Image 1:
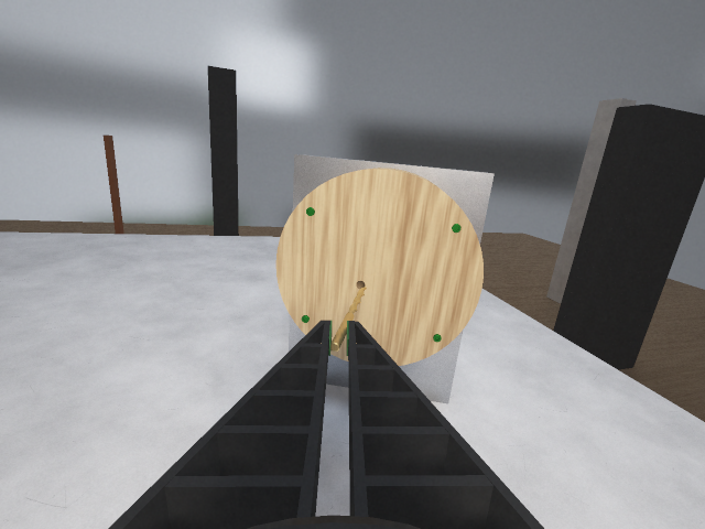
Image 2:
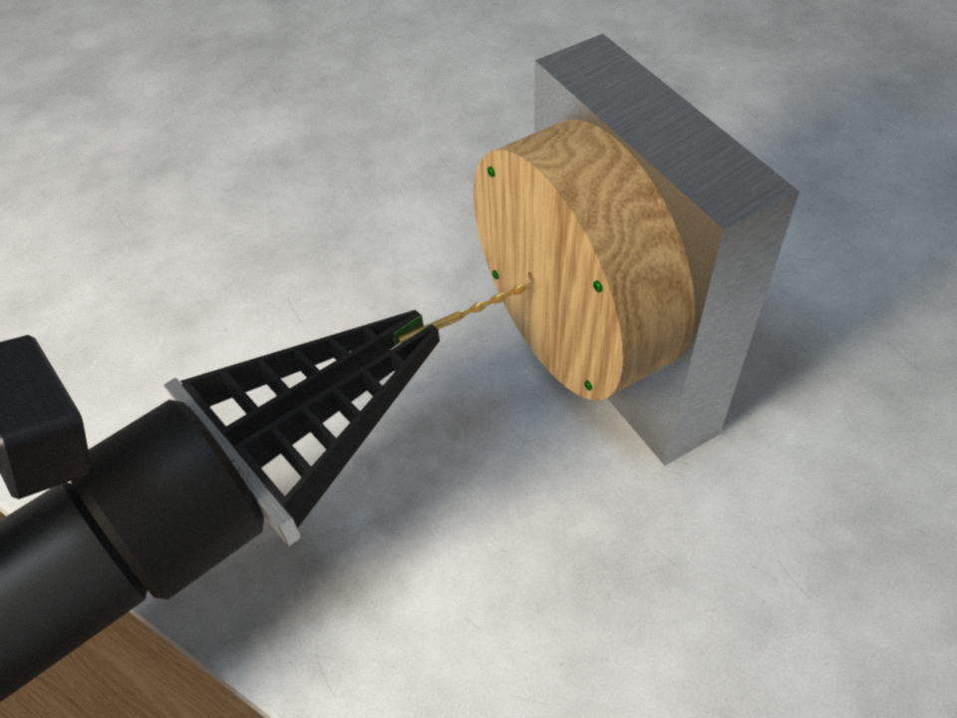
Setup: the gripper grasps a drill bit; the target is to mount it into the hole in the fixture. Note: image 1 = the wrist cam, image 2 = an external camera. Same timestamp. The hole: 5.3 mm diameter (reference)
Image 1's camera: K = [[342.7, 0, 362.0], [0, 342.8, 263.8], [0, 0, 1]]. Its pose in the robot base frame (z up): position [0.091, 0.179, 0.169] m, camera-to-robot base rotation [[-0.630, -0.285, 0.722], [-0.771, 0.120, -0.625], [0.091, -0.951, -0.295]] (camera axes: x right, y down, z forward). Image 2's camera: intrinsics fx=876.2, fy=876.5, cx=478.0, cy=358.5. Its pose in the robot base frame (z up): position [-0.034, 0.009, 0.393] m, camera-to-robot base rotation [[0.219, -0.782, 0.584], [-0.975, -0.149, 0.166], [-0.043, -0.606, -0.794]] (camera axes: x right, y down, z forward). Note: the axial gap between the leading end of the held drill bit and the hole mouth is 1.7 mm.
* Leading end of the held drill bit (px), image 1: [363, 288]
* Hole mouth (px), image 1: [360, 285]
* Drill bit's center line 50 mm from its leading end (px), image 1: [343, 329]
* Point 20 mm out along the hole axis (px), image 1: [355, 297]
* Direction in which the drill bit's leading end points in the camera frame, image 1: [0.18, -0.29, 0.94]
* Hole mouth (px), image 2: [531, 277]
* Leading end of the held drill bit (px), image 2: [530, 284]
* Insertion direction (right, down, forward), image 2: [0.86, -0.43, 0.28]
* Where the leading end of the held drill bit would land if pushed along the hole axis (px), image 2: [533, 282]
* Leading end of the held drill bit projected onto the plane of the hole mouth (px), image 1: [363, 287]
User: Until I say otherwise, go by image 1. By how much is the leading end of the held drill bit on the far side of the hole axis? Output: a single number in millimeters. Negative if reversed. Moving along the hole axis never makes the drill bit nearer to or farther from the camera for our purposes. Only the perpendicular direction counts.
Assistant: +1.0
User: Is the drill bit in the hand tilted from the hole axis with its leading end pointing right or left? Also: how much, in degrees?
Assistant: Right, 3°
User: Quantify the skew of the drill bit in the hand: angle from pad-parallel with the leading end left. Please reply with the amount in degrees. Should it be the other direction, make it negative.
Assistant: -13
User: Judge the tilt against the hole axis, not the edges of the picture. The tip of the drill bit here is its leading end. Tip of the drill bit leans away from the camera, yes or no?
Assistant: No
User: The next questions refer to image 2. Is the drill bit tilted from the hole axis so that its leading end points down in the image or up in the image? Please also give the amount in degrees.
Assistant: Down, 2°
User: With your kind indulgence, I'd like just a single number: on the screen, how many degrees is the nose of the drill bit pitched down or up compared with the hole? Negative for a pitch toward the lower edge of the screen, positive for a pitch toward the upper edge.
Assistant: -2°
